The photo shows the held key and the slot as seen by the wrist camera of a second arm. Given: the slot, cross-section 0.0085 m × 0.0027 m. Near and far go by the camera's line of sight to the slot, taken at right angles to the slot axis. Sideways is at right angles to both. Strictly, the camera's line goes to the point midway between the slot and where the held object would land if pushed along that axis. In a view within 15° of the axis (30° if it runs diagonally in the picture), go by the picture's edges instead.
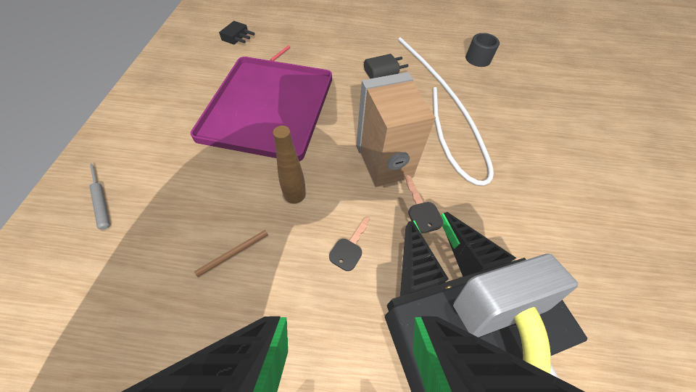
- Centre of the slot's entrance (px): (399, 162)
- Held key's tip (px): (405, 175)
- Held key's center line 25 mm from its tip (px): (415, 196)
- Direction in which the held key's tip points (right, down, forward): [-0.30, -0.84, 0.45]
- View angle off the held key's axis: 63 deg
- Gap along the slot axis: 16 mm
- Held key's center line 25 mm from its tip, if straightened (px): (416, 196)
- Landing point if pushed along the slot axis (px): (399, 162)

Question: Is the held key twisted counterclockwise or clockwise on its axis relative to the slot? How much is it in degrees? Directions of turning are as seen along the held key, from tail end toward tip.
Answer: Unclear from this view: probably between 21 deg clockwise and 36 deg counterclockwise. I'd look again from closer, or from another side.

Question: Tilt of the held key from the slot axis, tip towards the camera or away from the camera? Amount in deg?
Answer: 2 deg towards

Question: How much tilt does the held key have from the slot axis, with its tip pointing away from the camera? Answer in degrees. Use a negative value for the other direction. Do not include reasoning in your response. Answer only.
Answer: -2

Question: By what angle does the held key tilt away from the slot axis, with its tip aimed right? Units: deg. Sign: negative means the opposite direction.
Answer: 1
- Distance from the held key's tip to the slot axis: 0 mm
